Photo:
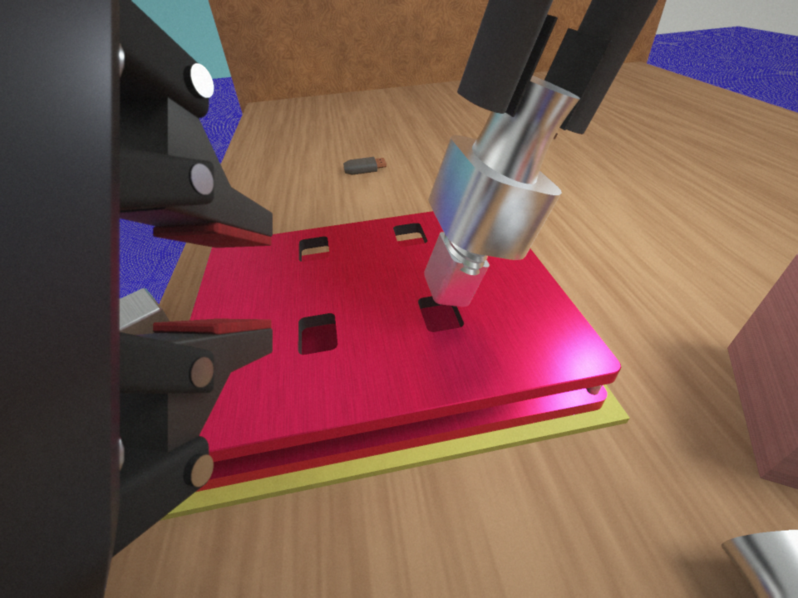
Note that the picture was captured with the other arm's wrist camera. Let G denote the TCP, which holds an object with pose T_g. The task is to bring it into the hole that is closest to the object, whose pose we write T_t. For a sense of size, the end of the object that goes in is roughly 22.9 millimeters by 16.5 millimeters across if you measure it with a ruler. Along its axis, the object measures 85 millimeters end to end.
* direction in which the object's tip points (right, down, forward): [-0.28, 0.76, 0.59]
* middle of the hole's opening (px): [440, 311]
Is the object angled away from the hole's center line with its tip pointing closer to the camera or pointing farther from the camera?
closer
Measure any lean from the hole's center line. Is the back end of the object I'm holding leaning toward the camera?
No.
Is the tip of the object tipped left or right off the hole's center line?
left
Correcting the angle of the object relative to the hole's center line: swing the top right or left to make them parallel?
left
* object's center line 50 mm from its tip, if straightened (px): [448, 182]
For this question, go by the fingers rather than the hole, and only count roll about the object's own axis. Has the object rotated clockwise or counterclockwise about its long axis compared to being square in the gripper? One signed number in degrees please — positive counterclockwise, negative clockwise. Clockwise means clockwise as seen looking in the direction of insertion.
-10
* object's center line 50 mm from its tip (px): [493, 183]
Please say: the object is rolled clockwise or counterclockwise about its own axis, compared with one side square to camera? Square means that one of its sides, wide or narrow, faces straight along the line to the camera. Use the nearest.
counterclockwise
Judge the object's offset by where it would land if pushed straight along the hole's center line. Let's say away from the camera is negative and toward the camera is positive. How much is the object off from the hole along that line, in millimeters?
-2.7 mm
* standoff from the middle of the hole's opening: 11.2 mm
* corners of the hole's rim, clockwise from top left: [416, 298], [450, 292], [465, 326], [428, 333]
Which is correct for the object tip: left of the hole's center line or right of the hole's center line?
right
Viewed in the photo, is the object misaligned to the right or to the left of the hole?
Right
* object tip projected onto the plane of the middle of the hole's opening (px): [444, 308]
